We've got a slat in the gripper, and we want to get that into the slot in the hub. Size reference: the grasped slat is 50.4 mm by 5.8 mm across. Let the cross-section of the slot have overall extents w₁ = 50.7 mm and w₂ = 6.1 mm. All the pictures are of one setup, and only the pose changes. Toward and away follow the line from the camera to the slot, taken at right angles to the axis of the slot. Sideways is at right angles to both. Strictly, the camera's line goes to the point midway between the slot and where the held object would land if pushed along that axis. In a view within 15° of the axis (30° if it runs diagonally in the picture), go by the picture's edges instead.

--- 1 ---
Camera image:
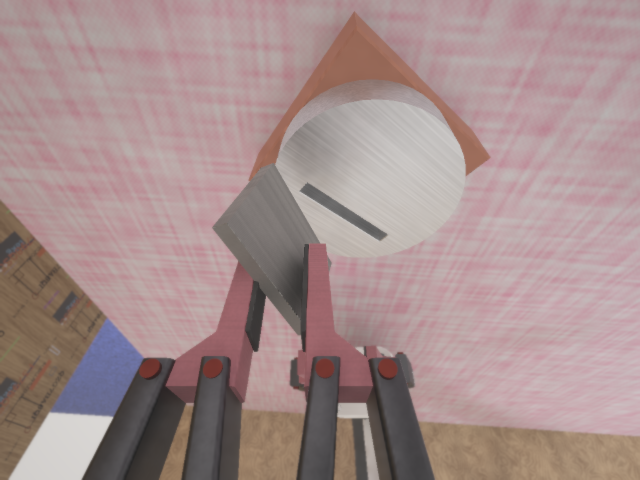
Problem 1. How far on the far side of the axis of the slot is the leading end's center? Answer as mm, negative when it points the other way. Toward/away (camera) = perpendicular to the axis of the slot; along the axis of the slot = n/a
-14

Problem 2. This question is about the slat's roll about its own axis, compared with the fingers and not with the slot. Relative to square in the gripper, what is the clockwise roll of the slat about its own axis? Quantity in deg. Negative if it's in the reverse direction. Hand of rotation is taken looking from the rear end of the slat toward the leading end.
-26

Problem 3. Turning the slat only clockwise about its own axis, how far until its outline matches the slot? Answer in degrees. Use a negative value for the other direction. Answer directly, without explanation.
-26

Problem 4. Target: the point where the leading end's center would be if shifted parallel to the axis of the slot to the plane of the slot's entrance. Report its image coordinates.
(304, 189)

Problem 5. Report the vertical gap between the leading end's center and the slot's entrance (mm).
20

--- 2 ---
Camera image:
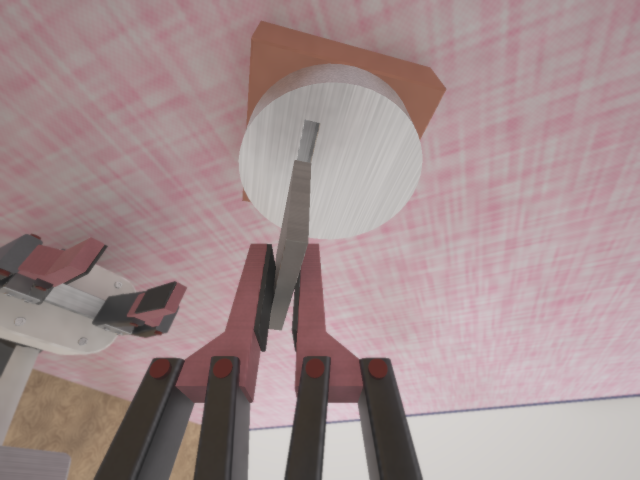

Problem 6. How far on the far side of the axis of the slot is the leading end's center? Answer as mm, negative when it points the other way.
0

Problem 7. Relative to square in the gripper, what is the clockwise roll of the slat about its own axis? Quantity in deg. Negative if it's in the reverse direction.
13

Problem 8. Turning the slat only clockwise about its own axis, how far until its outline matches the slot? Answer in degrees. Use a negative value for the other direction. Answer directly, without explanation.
0

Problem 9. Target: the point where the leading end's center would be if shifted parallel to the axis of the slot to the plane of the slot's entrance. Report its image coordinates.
(295, 172)

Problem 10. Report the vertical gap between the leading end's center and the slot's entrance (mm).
29

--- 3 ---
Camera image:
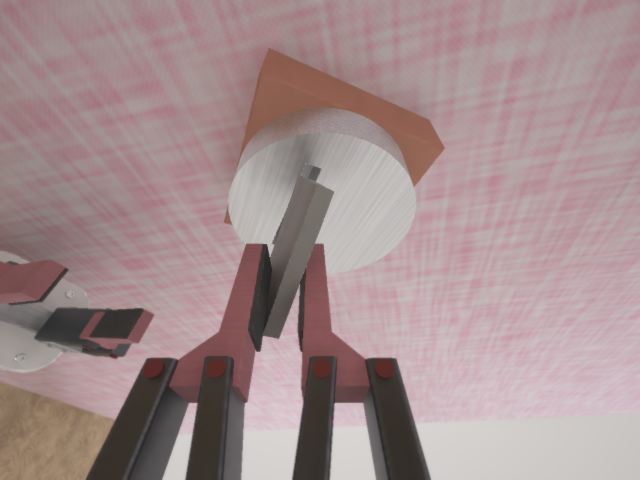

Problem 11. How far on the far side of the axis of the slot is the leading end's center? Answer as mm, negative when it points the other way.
1

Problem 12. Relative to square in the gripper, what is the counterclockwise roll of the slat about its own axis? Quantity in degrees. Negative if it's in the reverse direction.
-21

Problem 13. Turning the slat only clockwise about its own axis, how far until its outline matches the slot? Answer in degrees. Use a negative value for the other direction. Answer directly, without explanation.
-2

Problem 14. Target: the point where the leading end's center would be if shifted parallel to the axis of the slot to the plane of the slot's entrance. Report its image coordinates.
(287, 211)

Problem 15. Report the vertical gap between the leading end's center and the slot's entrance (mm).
14

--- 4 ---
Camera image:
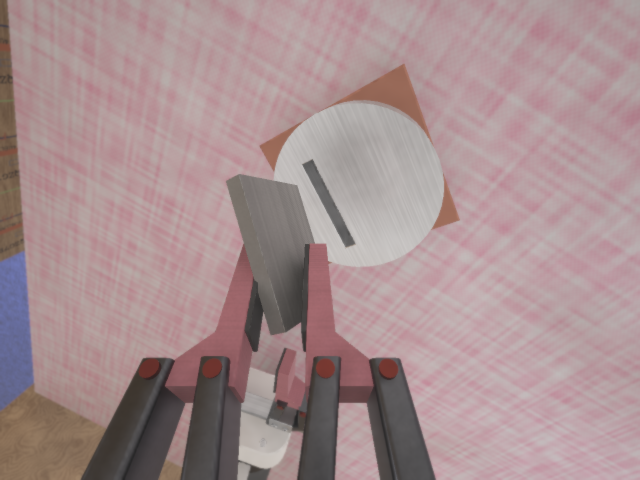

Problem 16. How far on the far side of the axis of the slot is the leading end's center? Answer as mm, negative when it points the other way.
3

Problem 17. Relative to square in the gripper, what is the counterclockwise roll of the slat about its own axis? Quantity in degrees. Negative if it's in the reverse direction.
19

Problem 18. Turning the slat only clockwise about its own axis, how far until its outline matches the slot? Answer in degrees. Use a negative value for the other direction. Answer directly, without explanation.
-1

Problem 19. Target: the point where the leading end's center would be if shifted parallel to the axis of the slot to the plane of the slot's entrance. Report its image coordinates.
(326, 210)

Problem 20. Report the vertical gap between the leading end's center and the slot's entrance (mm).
38

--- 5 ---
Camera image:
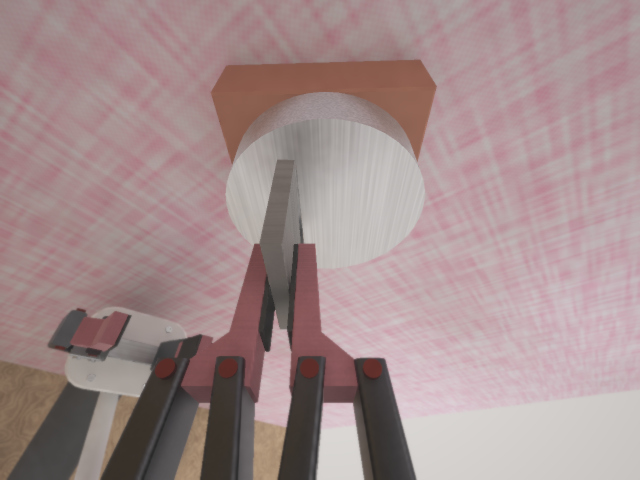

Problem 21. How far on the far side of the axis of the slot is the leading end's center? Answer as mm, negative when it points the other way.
-9

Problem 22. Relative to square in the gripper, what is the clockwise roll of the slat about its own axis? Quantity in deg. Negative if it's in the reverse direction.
0

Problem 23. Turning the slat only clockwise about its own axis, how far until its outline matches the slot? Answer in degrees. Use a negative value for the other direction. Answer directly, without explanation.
-2

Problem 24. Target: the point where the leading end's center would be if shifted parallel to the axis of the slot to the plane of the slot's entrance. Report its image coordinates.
(292, 197)

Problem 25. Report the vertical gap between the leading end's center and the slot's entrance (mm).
10

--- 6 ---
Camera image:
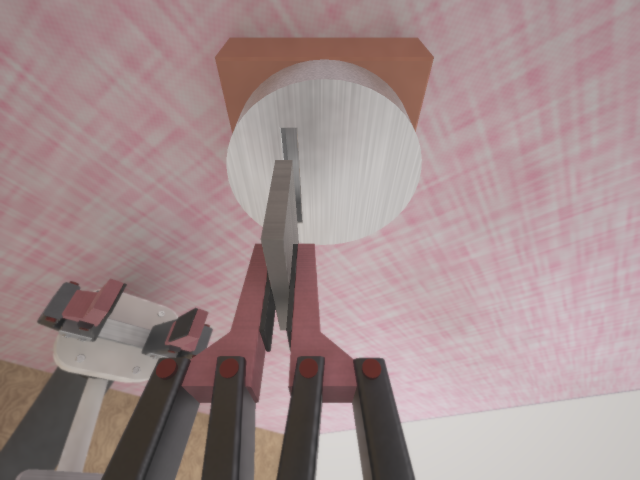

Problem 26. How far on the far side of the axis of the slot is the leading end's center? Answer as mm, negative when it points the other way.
0

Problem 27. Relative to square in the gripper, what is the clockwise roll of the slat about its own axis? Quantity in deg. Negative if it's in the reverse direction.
0

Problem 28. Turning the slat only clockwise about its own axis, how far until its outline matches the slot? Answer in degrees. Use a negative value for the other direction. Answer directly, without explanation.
0

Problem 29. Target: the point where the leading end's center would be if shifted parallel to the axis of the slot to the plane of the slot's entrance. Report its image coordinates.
(292, 182)

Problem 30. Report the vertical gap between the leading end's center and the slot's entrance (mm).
22

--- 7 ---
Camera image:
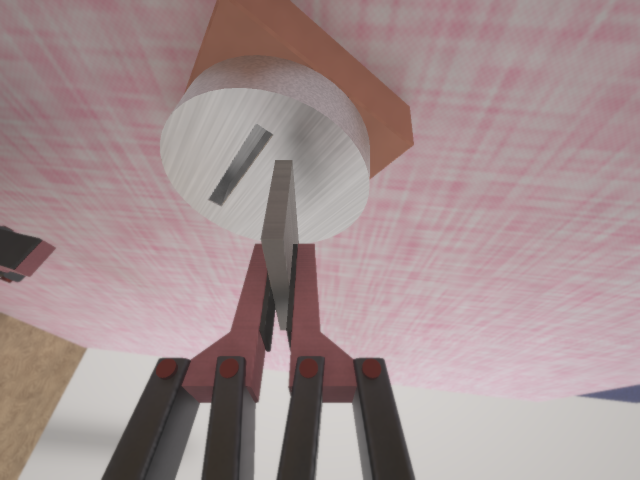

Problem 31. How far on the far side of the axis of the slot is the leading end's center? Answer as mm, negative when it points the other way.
1

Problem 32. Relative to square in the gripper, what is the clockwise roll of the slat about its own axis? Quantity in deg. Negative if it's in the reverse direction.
0

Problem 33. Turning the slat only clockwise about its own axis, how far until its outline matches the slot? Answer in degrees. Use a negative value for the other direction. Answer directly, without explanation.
36

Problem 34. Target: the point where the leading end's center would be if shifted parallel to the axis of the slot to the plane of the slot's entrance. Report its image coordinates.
(294, 192)

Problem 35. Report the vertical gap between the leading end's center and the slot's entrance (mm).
12

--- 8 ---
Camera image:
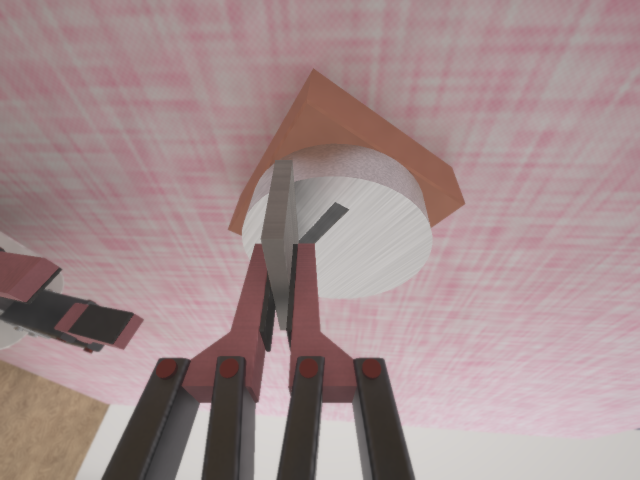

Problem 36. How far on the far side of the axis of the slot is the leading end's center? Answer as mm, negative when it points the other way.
-15

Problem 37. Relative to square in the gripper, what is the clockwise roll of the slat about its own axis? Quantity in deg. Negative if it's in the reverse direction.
0

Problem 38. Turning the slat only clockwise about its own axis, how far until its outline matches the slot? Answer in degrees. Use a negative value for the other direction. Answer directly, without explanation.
32

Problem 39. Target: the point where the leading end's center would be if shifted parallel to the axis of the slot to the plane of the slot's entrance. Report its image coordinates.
(289, 212)

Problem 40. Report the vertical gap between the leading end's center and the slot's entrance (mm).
1
